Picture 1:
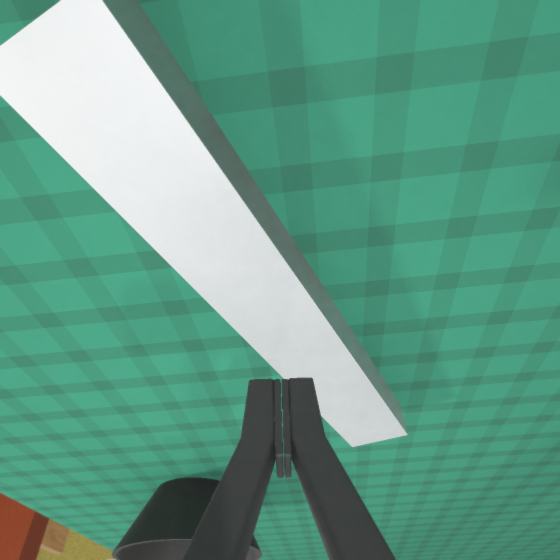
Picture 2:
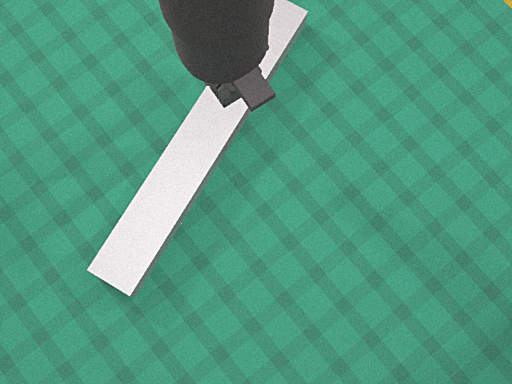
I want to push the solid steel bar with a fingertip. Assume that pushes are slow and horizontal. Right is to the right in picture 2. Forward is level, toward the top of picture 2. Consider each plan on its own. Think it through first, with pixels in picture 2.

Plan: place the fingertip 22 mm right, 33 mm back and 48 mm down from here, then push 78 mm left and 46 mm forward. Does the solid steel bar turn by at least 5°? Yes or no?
Center of mass: (204, 137)
Path: (256, 154) to (161, 100)
Looking along the push, its line passes 8 mm right of the center of mass.
Pushing on the right turns it counterclockwise.
Answer: Yes

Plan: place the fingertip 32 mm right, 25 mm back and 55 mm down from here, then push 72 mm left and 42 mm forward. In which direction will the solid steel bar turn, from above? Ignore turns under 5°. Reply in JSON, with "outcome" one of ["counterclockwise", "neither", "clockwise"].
Center of mass: (204, 137)
Path: (268, 148) to (180, 99)
Looking along the push, its line passes 19 mm right of the center of mass.
Pushing on the right turns it counterclockwise.
Answer: {"outcome": "counterclockwise"}

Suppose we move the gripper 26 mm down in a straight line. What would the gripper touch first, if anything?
Path of the gripper's tip: (226, 91) to (227, 104)
Height above the table: 64 mm to 37 mm
Nothing is in the way.
Answer: Nothing
